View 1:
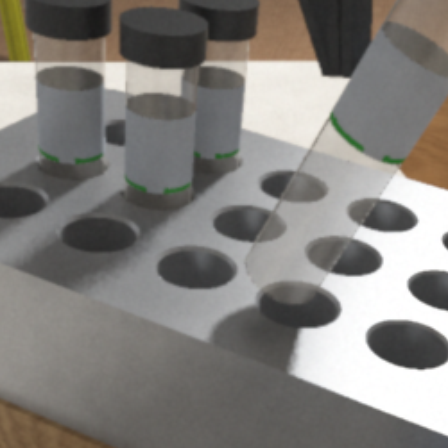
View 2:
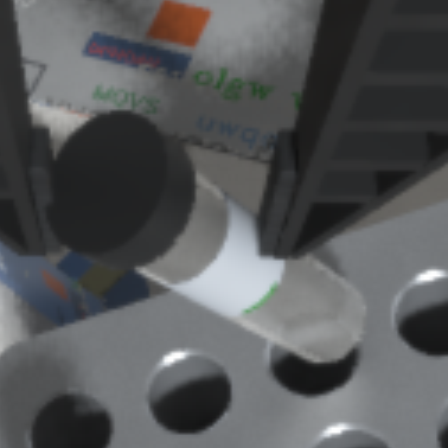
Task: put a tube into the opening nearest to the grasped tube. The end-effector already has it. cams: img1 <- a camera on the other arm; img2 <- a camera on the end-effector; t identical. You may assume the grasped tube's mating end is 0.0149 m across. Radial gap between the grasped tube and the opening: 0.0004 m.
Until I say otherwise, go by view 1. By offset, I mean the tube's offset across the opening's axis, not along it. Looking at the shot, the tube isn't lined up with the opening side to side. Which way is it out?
Left
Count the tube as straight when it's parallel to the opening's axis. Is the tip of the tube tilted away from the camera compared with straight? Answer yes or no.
yes
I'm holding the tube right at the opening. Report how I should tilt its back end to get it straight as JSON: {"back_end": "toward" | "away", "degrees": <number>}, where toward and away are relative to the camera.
{"back_end": "away", "degrees": 3}
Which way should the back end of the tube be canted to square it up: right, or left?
It should be canted left.
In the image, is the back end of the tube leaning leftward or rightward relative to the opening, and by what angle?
Rightward, 21°
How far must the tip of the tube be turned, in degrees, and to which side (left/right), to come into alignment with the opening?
21 degrees, right
